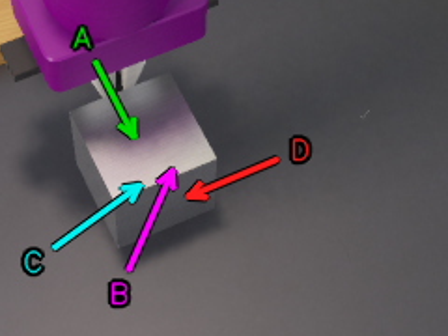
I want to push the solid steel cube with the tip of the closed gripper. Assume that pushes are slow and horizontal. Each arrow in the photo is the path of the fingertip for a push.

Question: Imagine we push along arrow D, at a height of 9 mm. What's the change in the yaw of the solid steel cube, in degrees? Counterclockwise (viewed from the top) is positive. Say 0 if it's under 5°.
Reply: -22
